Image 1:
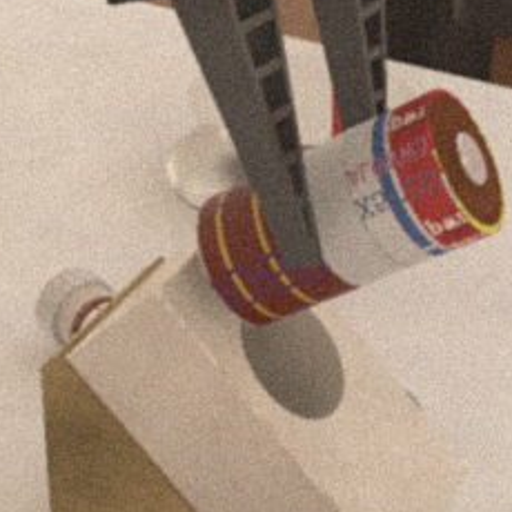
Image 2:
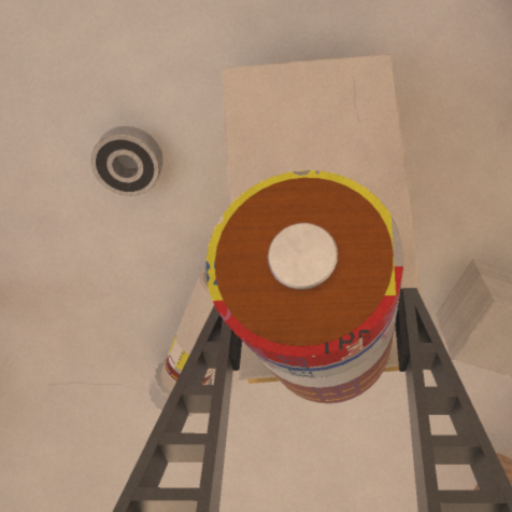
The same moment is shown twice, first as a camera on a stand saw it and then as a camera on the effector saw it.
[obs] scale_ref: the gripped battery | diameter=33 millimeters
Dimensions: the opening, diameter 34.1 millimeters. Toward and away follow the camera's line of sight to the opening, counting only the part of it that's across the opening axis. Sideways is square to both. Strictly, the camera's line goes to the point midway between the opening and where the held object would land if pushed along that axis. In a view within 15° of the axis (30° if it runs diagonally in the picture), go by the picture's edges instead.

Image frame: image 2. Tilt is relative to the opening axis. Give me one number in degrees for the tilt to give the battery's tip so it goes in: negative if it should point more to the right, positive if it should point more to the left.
+5°
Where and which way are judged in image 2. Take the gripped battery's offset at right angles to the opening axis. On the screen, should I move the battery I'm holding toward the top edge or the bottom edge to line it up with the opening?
top
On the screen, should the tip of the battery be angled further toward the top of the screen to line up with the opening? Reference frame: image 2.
Yes
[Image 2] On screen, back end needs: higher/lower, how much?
Lower, 10°
